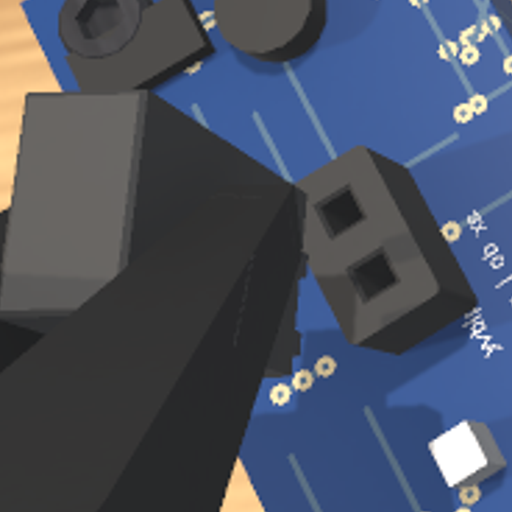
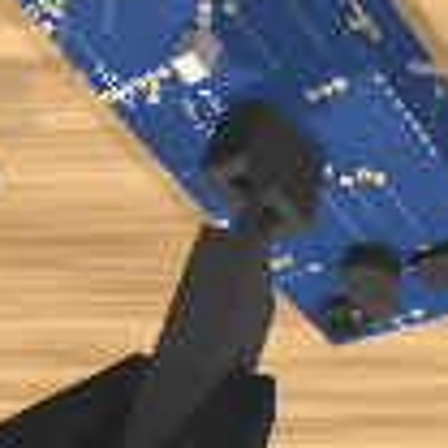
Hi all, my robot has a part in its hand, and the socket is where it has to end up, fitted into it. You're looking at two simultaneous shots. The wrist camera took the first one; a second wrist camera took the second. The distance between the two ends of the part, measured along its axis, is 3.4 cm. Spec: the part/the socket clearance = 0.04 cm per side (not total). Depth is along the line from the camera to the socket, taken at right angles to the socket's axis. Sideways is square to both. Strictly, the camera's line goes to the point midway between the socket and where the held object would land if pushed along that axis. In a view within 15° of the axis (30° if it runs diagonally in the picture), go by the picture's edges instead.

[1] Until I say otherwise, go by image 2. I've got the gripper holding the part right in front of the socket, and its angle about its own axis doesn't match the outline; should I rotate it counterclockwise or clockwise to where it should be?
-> Rotate it 30° counterclockwise.
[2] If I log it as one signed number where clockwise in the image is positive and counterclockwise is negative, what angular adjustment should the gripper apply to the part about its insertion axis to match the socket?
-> -30°
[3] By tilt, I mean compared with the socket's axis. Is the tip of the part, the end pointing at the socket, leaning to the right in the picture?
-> Yes
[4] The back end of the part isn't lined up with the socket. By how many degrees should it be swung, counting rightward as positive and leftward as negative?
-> +3°
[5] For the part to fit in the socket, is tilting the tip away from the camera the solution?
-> Yes
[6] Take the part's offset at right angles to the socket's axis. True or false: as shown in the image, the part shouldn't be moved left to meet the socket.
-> False
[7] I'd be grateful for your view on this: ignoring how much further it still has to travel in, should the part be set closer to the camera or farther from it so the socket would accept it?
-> farther
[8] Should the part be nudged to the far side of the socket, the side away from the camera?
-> Yes
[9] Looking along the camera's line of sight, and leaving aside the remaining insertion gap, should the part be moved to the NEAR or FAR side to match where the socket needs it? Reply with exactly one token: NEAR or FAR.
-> FAR
